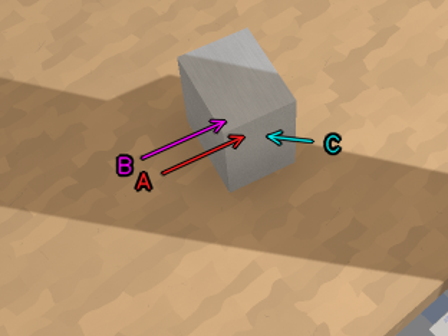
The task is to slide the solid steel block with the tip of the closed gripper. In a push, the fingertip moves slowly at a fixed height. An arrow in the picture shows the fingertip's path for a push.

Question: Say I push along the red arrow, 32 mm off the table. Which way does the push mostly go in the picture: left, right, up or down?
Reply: right

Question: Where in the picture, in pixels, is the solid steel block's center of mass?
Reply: (238, 111)

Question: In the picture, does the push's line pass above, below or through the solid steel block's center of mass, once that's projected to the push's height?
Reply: Below it

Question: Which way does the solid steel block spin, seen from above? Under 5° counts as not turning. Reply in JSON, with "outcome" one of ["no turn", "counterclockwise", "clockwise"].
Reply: {"outcome": "counterclockwise"}
